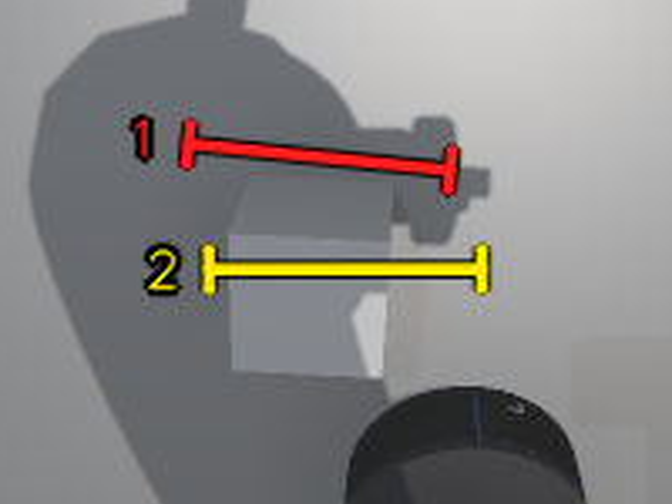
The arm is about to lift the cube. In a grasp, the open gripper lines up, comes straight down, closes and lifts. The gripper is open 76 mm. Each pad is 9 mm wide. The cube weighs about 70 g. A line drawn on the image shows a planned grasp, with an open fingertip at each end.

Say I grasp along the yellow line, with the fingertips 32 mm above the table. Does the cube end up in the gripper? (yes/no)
yes
